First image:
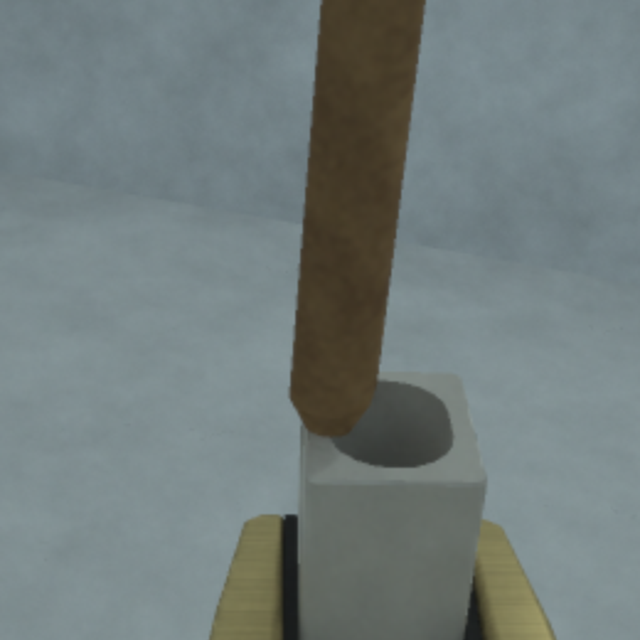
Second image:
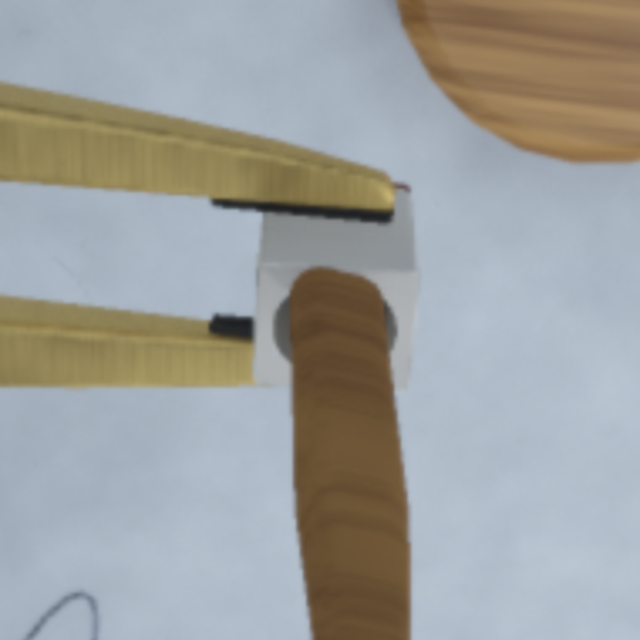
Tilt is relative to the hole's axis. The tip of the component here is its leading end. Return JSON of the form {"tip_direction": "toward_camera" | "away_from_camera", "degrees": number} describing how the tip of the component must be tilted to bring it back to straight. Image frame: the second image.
{"tip_direction": "away_from_camera", "degrees": 3}
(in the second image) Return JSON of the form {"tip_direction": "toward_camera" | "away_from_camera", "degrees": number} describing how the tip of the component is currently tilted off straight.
{"tip_direction": "toward_camera", "degrees": 3}
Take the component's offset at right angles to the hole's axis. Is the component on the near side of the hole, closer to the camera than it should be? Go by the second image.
Yes
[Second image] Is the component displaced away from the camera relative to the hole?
No
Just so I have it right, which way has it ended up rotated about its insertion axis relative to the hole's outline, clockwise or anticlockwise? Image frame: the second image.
Clockwise
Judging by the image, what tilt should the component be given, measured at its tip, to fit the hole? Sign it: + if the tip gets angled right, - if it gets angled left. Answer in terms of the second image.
2°
